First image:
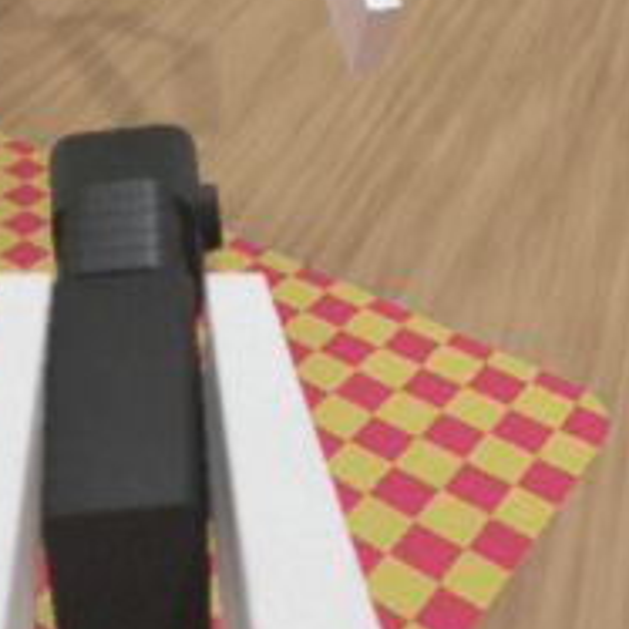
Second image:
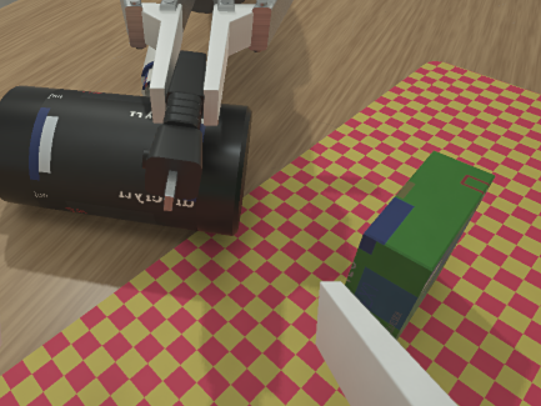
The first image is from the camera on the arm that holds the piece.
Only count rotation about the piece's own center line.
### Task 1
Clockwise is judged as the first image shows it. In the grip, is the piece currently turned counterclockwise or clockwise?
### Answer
counterclockwise
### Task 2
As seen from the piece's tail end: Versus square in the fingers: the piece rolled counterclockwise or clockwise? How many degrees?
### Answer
7° counterclockwise
